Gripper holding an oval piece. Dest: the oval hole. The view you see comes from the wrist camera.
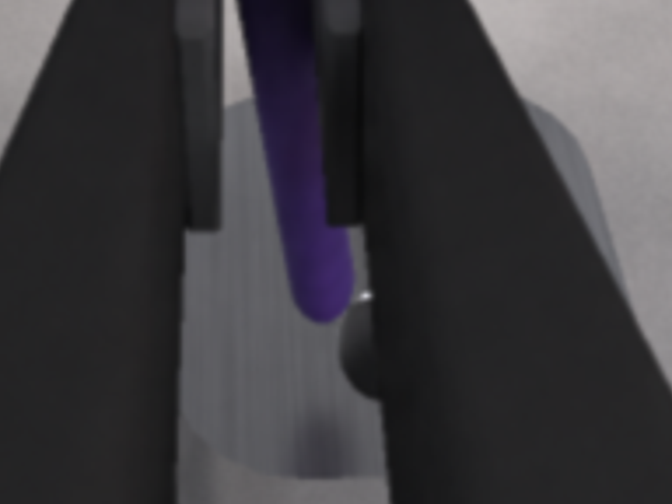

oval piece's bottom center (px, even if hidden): (322, 279)
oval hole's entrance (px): (377, 345)
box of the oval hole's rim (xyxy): [338, 296, 416, 399]
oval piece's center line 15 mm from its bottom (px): (301, 156)
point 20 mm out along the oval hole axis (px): (379, 185)
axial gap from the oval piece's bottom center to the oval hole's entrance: 0.011 m
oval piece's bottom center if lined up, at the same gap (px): (378, 256)
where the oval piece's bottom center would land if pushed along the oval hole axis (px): (322, 369)
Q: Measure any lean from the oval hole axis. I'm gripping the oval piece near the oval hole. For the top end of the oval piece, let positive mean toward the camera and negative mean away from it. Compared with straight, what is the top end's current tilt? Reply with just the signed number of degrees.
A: 2.3
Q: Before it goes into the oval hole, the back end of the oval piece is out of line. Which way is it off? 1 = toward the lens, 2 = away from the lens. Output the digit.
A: 1
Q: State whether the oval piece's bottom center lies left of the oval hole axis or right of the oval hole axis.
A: left
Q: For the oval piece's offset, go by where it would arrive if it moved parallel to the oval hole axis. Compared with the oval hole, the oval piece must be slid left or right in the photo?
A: Right
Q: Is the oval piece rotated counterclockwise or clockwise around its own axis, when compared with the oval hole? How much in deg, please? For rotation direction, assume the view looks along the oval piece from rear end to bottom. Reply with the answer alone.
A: clockwise, 0.4°
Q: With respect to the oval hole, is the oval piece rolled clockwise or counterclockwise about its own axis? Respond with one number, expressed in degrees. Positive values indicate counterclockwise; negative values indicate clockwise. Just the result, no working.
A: -0.4
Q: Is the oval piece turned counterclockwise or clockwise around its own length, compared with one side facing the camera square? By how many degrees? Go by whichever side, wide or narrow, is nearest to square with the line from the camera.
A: clockwise, 5.1°
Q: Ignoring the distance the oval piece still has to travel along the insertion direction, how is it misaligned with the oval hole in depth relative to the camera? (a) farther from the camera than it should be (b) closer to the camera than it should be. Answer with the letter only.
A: b
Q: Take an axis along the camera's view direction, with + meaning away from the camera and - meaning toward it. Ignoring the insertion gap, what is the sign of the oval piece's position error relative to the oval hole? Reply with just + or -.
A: -
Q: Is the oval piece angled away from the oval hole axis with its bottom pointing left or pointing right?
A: right
